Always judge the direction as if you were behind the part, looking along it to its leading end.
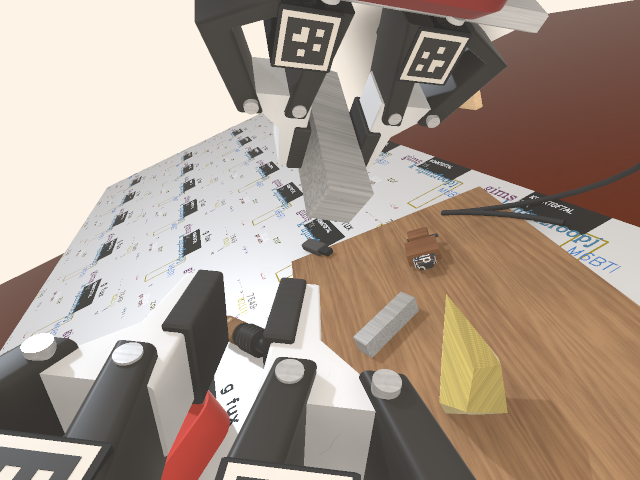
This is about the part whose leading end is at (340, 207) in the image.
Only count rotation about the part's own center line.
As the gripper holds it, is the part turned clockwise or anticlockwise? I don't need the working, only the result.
anticlockwise
